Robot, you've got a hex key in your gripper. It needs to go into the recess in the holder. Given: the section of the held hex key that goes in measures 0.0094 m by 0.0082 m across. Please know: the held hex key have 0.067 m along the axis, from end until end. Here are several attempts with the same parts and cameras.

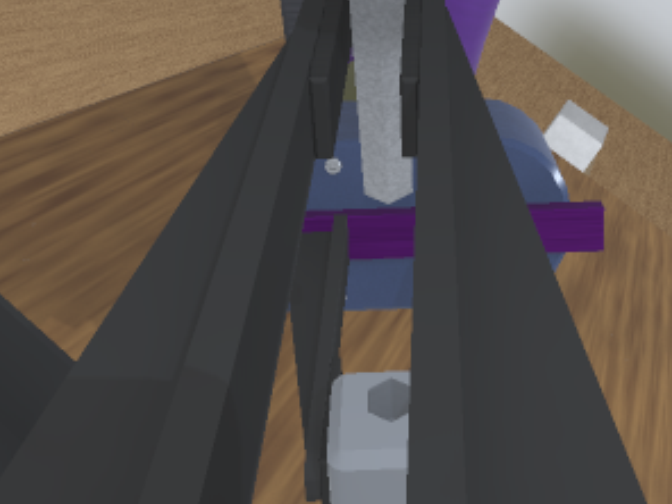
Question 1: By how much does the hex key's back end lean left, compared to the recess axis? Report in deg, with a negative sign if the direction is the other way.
+1
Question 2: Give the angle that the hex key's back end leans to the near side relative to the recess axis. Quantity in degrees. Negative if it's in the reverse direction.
+11
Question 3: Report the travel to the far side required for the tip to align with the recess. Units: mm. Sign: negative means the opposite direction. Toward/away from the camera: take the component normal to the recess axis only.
-4
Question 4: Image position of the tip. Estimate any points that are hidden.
[388, 184]

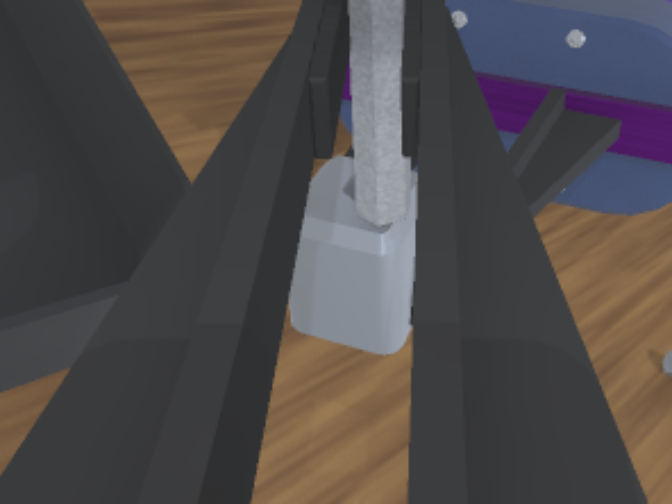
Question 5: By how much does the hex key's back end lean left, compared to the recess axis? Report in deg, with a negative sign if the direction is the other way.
0
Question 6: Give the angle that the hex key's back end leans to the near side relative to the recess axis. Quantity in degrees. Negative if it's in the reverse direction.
0
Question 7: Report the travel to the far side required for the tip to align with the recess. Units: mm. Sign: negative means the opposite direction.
+7
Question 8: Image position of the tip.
[384, 210]

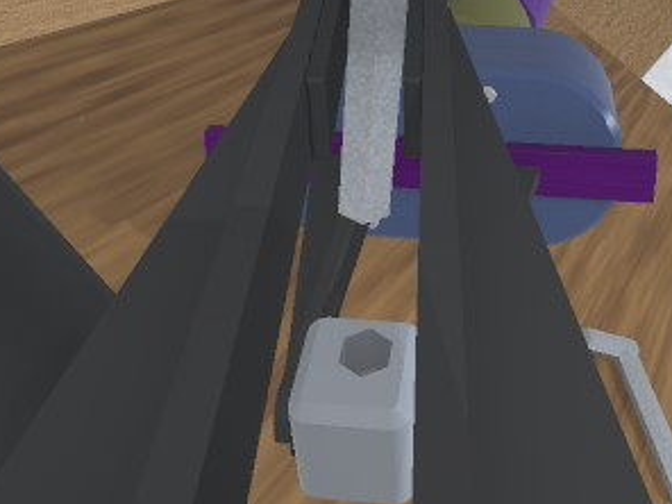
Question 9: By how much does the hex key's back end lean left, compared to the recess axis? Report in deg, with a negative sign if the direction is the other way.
-7
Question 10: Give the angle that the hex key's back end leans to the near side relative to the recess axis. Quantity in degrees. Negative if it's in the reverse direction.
-4
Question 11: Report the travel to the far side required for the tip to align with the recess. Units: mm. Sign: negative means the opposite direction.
-6
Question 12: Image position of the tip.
[364, 207]
